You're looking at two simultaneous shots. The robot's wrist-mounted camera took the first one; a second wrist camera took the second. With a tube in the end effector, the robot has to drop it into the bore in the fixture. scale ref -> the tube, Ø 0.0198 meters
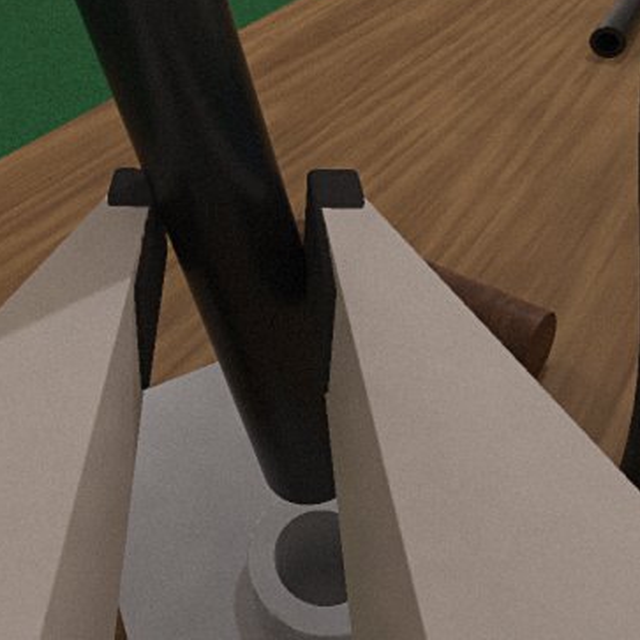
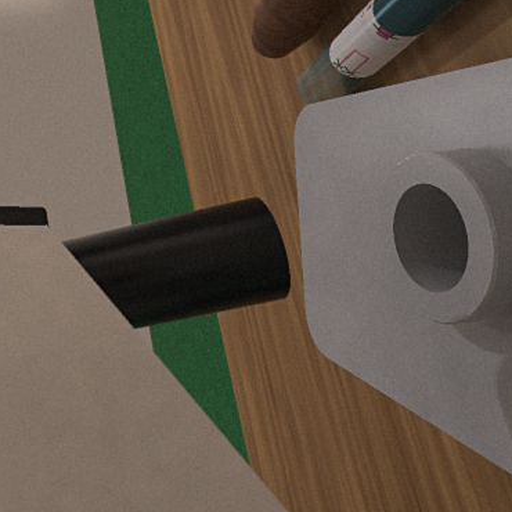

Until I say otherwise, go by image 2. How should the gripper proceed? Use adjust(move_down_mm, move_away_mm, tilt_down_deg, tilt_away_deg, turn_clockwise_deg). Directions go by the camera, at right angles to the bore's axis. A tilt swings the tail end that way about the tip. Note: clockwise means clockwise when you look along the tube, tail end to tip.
adjust(0.8, -1.2, -8, -5, 0)
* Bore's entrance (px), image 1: (322, 555)
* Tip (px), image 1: (312, 456)
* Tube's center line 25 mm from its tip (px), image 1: (279, 361)
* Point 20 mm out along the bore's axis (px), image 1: (315, 490)
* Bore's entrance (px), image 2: (427, 237)
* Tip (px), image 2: (267, 247)
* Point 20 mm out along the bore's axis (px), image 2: (313, 247)
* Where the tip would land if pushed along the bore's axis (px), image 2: (422, 233)
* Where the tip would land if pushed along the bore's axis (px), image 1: (322, 548)
